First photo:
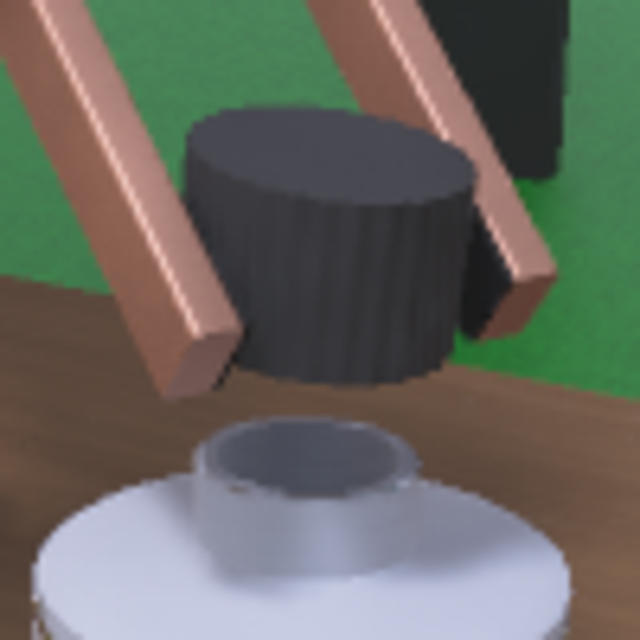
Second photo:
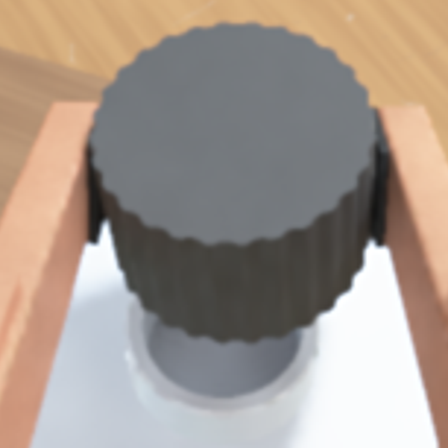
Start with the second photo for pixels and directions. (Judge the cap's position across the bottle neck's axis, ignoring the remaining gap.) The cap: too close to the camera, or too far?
Too far
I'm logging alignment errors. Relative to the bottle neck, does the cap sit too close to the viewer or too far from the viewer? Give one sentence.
It sits too far from the viewer.
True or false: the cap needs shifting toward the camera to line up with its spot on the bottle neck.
True
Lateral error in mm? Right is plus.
2.2 mm
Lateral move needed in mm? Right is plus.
-2.2 mm
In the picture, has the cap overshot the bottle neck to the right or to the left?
It has overshot to the right.
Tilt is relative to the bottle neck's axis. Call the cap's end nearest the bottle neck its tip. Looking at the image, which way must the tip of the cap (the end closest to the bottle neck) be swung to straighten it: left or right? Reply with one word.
left
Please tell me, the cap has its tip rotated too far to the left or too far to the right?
Too far to the right.
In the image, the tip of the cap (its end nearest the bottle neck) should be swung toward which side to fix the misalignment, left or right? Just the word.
left
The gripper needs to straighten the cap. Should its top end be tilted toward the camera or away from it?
toward
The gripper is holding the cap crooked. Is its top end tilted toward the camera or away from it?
away
